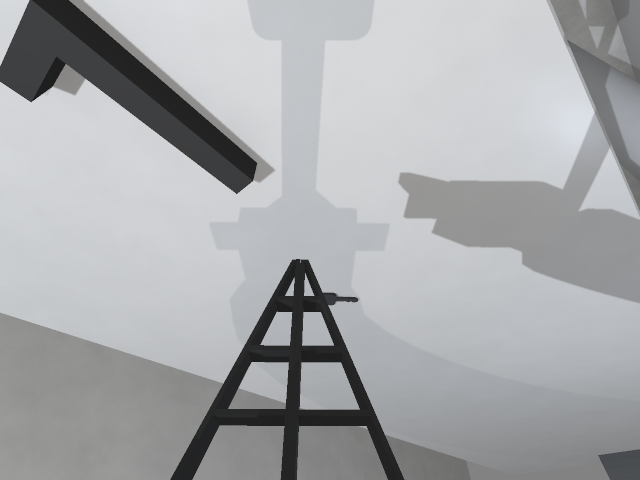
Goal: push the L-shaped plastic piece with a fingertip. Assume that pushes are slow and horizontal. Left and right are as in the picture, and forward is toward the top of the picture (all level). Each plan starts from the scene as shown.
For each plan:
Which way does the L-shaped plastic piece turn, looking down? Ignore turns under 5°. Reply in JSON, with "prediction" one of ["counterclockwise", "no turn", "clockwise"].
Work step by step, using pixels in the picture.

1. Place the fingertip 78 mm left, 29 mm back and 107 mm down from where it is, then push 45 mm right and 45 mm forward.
Center of mass: [136, 99]
Path: [203, 179] to [255, 121]
Looking along the push, its line passes 60 mm right of the center of mass.
Pushing on the right turns it counterclockwise.
Answer: {"prediction": "counterclockwise"}

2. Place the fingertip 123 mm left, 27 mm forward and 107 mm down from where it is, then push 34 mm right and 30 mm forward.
Center of mass: [136, 99]
Path: [109, 105] to [146, 53]
Looking along the push, its line passes 9 mm left of the center of mass.
Pushing on the left turns it clockwise.
Answer: {"prediction": "clockwise"}

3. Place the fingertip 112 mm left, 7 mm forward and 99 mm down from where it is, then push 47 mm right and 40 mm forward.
Center of mass: [136, 99]
Path: [134, 140] to [189, 75]
Looking along the push, its line passes 13 mm right of the center of mass.
Pushing on the right turns it counterclockwise.
Answer: {"prediction": "counterclockwise"}
